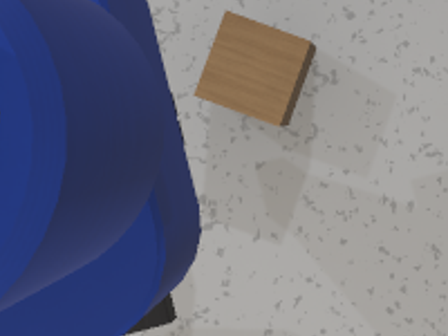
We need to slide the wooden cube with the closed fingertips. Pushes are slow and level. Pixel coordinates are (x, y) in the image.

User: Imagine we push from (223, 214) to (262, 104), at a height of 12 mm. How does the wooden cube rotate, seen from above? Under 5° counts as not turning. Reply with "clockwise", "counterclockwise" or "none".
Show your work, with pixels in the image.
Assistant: In the image, it goes mostly up.
The center of mass is at (258, 70).
The push's line passes right of the center of mass.
Pushing up, right of the center of mass, turns it counterclockwise.
Answer: counterclockwise
